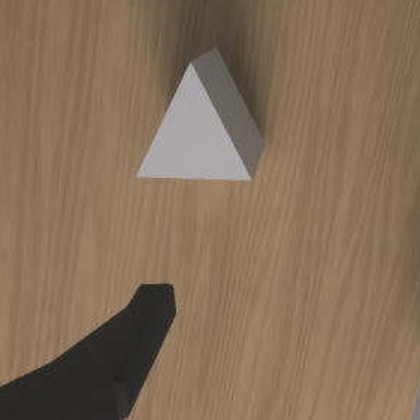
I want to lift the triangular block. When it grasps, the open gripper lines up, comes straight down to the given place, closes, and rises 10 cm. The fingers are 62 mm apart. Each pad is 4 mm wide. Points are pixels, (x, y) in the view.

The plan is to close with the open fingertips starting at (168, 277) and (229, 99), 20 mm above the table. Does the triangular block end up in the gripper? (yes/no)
no
